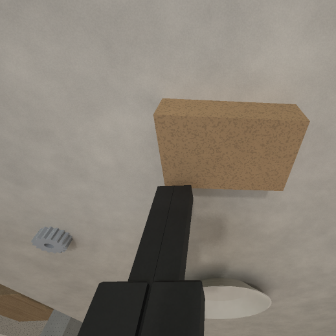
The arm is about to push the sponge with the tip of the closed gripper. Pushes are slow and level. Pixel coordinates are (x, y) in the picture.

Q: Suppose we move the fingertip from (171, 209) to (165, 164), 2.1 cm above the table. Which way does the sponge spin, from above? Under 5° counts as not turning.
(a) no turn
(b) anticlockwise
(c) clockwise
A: c
